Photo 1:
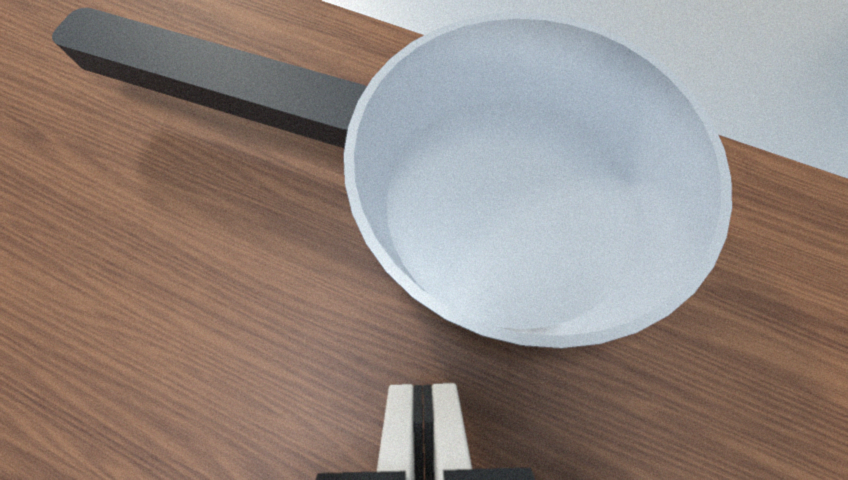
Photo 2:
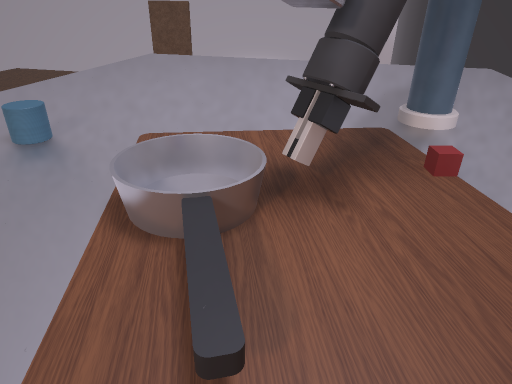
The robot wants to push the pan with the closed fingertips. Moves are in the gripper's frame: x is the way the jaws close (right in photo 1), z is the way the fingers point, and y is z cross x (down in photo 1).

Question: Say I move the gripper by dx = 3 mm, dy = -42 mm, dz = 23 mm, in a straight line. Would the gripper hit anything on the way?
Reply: Yes
